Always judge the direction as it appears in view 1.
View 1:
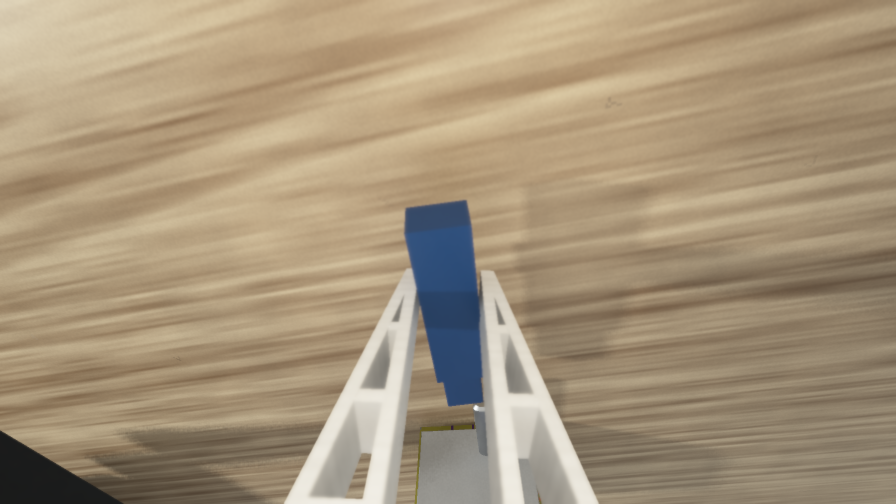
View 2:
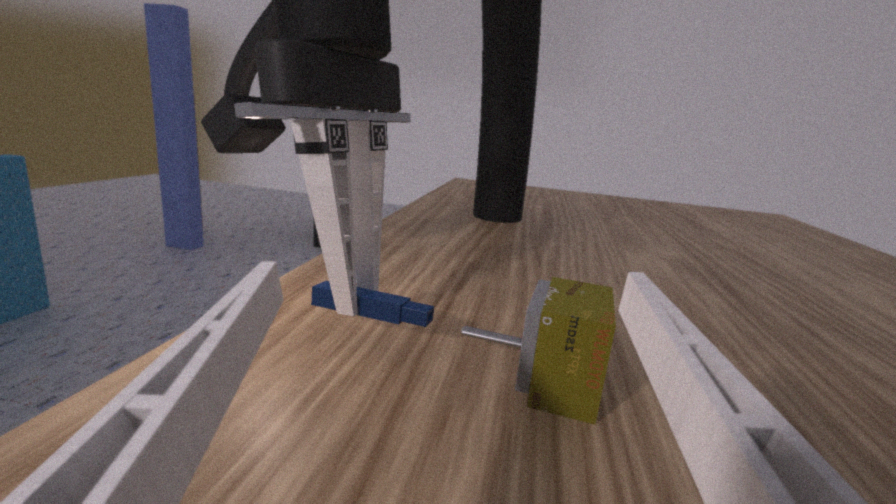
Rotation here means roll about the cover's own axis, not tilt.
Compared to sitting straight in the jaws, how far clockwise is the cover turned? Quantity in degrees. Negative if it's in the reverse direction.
-5
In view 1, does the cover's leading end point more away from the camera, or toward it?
Away
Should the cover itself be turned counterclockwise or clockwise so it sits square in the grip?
Clockwise
